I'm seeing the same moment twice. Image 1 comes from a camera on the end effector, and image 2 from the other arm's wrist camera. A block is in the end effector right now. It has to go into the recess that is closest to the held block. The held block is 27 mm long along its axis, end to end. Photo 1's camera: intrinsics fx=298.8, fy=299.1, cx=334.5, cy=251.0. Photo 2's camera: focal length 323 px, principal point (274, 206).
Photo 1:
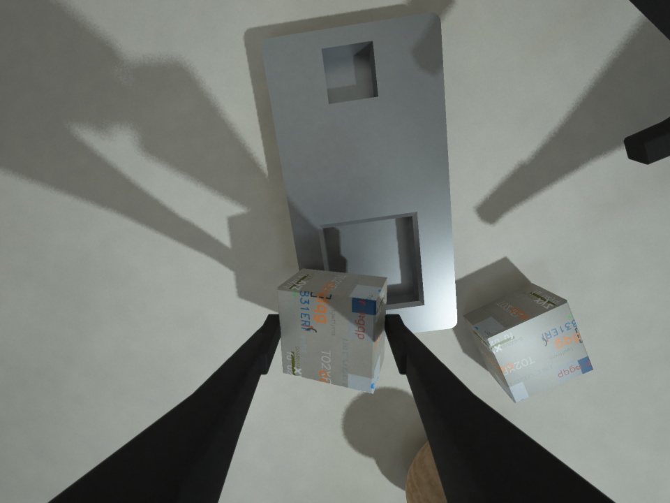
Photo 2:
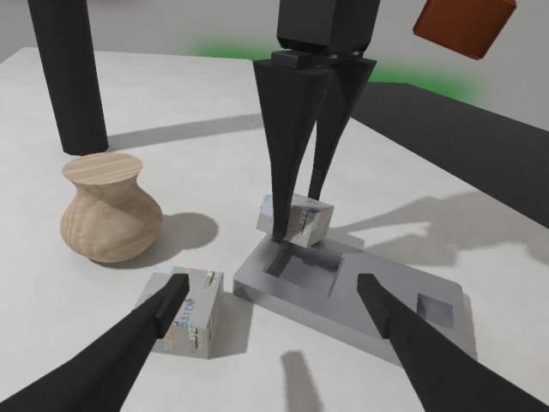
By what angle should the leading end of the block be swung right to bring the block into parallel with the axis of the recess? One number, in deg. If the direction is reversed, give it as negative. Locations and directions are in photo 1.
-19

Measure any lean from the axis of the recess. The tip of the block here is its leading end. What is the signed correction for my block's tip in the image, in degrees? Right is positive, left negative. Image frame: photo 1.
-19°

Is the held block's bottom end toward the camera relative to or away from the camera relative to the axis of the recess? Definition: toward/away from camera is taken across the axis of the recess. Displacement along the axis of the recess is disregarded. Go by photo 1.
Away

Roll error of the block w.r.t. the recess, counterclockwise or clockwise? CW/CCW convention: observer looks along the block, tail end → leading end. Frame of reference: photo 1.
Clockwise

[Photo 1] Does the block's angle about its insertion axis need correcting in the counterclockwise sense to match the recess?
Yes.

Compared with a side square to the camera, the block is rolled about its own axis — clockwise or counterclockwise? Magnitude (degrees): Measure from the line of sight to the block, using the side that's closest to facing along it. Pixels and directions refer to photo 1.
30° counterclockwise
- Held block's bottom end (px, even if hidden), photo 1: (343, 312)
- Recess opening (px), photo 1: (372, 266)
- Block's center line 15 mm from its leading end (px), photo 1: (333, 327)
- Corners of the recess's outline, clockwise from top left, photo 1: (322, 229), (413, 216), (420, 302), (334, 313)
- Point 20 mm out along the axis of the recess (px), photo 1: (378, 278)
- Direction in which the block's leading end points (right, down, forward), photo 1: [0.32, -0.26, 0.91]
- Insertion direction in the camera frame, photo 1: [0.00, -0.22, 0.98]
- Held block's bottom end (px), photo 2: (292, 233)
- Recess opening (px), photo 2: (306, 262)
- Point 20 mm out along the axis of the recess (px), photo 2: (310, 241)
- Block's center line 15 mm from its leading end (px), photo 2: (296, 215)
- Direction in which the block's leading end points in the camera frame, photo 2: [-0.22, 0.95, 0.23]
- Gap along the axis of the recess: 7.8 mm
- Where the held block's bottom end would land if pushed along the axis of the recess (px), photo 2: (290, 241)
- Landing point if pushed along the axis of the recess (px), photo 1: (343, 305)
